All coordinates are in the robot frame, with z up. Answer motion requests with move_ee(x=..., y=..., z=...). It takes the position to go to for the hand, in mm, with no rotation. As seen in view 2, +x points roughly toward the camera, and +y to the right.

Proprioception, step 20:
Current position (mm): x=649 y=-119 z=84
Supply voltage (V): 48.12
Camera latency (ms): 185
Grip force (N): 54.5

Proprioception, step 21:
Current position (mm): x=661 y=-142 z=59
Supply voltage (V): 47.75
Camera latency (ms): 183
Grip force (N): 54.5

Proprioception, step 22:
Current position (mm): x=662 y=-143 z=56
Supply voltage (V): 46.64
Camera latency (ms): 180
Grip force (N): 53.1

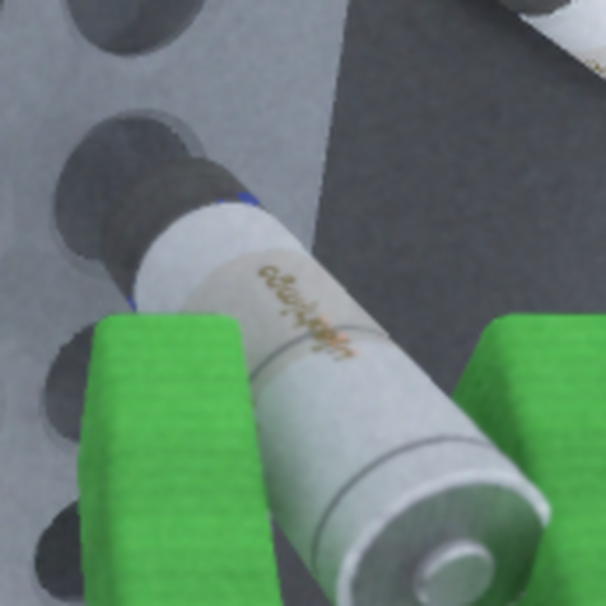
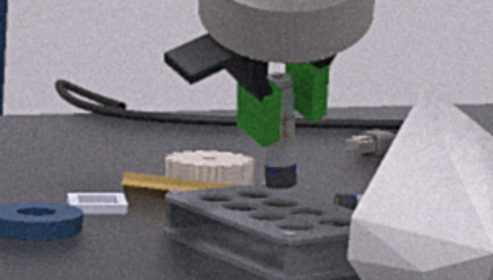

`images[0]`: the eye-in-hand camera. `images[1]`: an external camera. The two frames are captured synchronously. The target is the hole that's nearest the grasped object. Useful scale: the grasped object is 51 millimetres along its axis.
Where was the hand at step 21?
x=661 y=-142 z=59
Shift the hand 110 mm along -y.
move_ee(x=662, y=-253, z=56)
